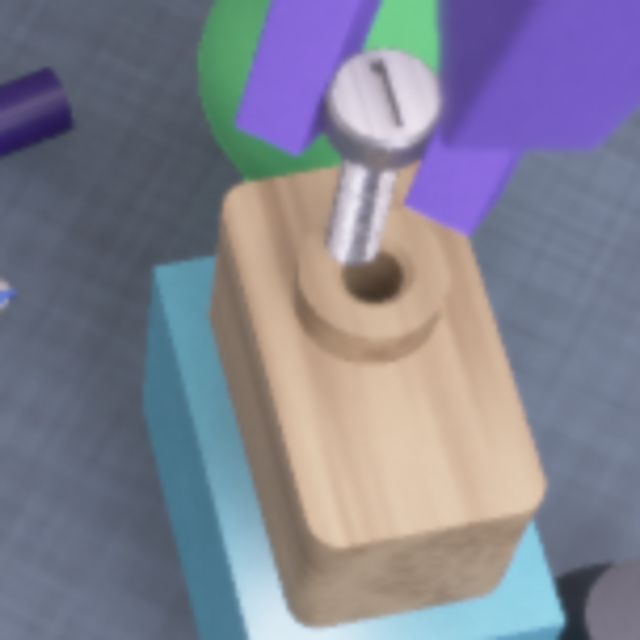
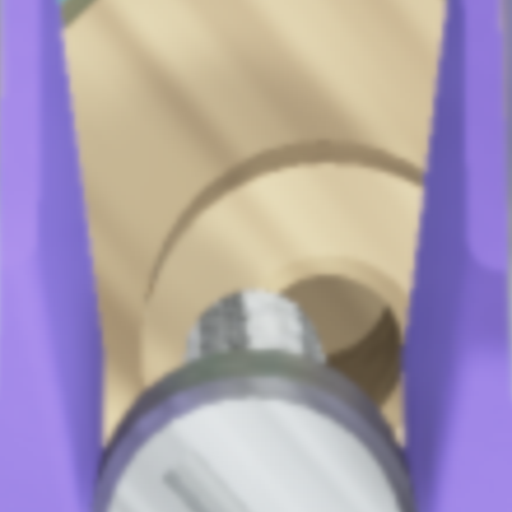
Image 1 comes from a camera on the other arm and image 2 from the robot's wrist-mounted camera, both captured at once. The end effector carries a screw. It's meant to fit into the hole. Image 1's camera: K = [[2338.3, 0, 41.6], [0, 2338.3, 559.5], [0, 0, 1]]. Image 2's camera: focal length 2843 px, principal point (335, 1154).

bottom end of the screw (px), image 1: (352, 242)
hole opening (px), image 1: (373, 271)
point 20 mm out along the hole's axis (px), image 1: (392, 198)
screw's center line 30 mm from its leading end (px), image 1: (378, 127)
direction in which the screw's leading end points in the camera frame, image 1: [0.01, 0.37, 0.93]
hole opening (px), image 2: (328, 358)
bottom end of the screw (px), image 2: (253, 357)
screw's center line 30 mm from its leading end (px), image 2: (254, 501)
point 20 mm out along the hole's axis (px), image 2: (337, 444)
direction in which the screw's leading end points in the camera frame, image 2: [-0.03, -0.48, 0.88]
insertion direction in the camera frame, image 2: [-0.03, -0.47, 0.88]
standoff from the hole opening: 3 mm
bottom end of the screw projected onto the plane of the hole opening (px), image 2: (253, 344)
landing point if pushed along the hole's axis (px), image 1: (349, 253)

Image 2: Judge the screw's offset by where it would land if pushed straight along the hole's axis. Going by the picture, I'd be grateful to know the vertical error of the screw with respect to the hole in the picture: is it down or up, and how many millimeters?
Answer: Up, 1 mm

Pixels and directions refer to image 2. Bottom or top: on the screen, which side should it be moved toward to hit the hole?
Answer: bottom

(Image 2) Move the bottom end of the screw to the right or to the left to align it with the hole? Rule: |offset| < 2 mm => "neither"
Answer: right

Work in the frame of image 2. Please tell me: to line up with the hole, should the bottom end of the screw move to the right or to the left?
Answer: right

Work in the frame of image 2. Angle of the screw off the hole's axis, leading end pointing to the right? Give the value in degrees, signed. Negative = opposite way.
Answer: 0

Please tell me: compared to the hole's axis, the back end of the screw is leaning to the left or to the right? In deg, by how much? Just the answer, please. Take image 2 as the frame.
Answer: 0°
